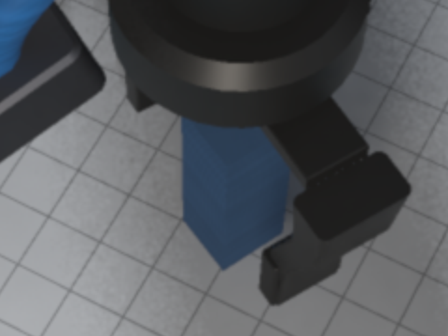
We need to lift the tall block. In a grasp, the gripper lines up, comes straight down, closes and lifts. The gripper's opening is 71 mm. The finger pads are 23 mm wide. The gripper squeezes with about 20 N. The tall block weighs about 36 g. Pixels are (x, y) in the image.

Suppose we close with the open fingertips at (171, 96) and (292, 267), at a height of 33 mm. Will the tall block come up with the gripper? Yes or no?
Yes
